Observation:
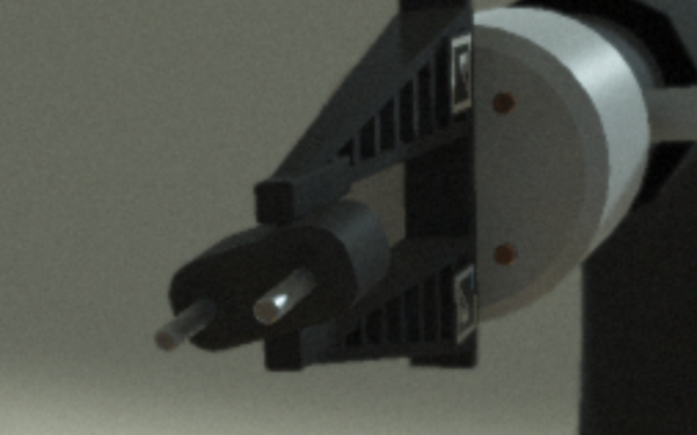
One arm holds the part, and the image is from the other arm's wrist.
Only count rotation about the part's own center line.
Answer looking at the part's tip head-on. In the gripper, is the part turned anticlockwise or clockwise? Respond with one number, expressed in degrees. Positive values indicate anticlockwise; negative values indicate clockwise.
+16

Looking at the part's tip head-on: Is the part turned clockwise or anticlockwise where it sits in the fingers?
anticlockwise
